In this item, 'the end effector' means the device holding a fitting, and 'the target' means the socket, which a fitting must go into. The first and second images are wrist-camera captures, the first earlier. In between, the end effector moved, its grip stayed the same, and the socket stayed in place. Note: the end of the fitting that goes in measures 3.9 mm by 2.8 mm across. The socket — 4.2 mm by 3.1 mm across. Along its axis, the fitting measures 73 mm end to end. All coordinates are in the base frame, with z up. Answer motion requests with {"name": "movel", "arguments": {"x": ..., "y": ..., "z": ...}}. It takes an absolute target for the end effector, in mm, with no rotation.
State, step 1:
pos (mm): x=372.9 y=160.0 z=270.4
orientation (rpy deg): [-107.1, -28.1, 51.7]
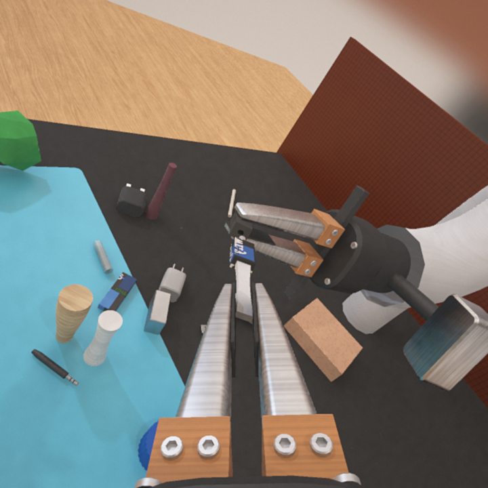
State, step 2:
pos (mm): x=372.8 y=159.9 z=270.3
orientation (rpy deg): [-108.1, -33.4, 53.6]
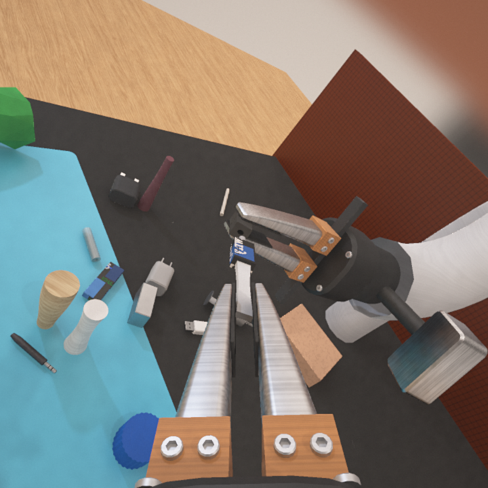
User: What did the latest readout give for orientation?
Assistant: [-108.1, -33.4, 53.6]
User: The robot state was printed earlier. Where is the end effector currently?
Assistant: x=372.8 y=159.9 z=270.3
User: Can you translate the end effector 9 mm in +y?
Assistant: {"name": "movel", "arguments": {"x": 372.8, "y": 168.9, "z": 270.3}}
